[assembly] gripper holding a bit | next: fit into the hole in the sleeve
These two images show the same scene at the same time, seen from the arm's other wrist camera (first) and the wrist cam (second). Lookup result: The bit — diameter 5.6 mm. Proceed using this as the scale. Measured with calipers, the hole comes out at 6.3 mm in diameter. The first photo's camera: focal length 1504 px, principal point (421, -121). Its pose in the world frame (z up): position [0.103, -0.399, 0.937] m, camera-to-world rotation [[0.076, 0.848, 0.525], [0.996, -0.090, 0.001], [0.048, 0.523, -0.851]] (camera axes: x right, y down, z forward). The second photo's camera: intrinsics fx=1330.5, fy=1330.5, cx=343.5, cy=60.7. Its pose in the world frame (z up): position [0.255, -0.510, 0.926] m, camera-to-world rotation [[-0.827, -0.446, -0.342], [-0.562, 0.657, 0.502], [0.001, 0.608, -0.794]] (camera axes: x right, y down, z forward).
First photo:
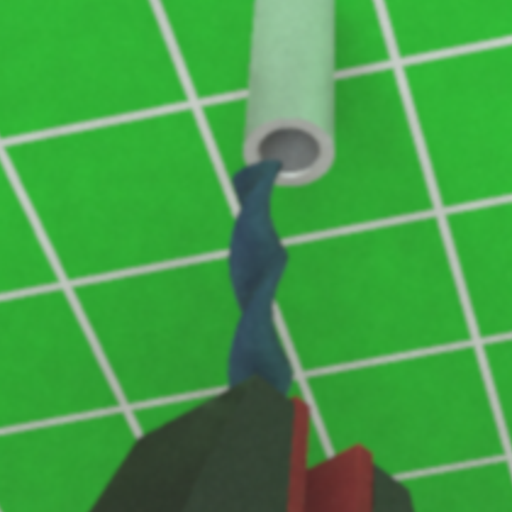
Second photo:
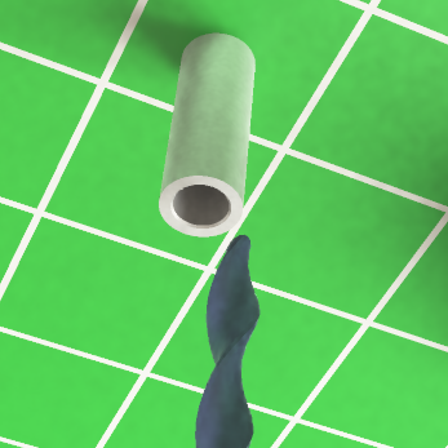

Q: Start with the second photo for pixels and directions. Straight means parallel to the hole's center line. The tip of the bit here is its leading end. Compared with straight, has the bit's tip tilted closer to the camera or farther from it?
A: Closer to the camera.

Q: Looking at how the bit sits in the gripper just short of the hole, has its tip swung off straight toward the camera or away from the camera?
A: Its tip has swung 4° toward the camera.

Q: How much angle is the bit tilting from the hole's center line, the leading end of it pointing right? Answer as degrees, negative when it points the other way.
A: -1

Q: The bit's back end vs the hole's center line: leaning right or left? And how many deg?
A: right, 1°

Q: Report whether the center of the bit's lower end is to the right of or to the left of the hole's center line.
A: right
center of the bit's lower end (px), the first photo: (257, 172)
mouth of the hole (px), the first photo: (289, 152)
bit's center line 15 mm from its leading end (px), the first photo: (259, 279)
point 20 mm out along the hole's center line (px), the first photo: (283, 296)
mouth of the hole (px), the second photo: (200, 206)
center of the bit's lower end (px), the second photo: (237, 250)
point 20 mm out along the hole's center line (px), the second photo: (184, 345)
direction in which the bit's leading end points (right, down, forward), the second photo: [0.00, -0.67, 0.75]
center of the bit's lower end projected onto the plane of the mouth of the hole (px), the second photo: (241, 207)
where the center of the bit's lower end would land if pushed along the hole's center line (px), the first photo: (260, 126)

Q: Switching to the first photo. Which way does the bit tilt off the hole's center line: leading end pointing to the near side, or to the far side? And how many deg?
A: far side, 3°

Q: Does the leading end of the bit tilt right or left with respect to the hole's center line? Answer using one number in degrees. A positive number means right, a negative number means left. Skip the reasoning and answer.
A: -3

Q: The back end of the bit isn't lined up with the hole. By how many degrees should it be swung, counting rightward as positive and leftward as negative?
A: -3°
